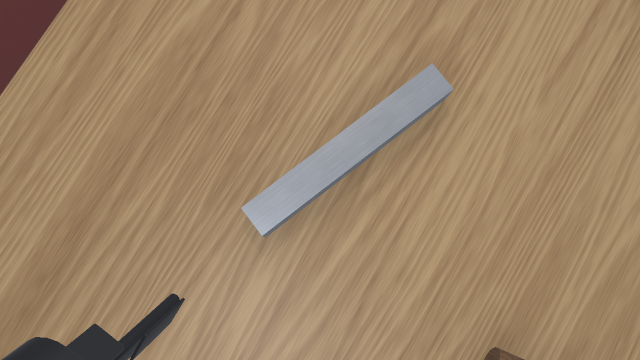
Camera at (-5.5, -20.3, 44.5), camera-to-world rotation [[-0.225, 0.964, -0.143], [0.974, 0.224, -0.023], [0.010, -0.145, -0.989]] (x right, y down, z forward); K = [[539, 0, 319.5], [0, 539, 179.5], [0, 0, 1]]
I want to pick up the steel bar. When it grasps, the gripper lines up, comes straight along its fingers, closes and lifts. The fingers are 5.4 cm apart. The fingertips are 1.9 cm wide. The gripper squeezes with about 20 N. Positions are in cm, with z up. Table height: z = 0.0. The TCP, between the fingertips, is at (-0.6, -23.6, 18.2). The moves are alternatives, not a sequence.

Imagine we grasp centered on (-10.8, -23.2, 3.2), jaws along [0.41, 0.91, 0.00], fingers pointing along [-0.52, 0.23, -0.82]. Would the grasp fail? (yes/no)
yes

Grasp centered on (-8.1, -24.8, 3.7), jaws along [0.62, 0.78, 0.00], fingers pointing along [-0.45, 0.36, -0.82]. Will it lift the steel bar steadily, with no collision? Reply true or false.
false

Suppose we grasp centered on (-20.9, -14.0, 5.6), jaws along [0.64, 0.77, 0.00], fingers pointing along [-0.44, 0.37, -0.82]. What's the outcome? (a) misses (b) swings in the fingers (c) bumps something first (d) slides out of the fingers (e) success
a

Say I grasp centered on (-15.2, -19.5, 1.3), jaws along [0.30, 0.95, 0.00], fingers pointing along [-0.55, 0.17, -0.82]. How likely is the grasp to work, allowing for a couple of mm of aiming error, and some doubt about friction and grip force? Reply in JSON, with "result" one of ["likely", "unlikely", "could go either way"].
{"result": "could go either way"}

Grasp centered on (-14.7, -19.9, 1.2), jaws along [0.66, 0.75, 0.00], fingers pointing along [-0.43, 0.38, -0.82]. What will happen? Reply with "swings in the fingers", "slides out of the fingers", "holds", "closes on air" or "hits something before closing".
holds
